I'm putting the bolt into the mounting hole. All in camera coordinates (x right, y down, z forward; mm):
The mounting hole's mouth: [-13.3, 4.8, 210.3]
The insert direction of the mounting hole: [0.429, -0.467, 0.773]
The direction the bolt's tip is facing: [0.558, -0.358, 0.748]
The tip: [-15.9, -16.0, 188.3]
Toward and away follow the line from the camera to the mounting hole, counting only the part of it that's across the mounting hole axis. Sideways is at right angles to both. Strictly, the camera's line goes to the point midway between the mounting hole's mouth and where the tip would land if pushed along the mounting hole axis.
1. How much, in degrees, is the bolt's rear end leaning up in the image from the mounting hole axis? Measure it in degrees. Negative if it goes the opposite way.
10
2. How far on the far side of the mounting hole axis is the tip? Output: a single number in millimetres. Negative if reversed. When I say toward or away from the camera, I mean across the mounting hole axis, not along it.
-22.5
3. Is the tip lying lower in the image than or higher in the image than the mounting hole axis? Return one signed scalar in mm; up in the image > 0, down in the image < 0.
18.6
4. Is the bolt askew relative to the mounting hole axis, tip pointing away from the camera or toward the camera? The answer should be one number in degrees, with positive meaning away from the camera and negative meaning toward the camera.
-2
